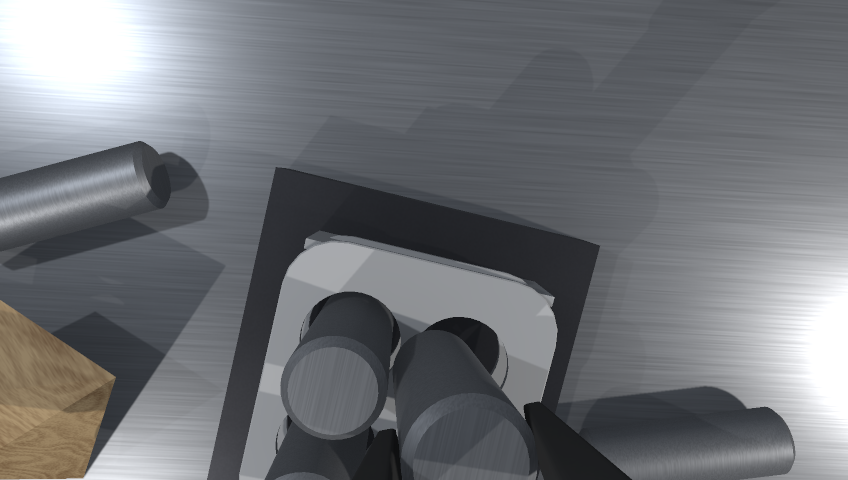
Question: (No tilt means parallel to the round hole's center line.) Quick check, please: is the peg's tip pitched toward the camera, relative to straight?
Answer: No

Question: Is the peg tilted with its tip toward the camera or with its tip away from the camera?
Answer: It's tilted 4° with its tip away from the camera.

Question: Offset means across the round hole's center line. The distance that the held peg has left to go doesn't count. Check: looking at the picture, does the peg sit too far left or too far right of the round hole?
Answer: Too far left

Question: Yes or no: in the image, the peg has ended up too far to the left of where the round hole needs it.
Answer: Yes

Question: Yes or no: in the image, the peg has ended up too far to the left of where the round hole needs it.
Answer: Yes

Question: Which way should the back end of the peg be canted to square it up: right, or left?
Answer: It should be canted left.

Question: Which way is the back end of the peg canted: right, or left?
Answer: It's canted right.
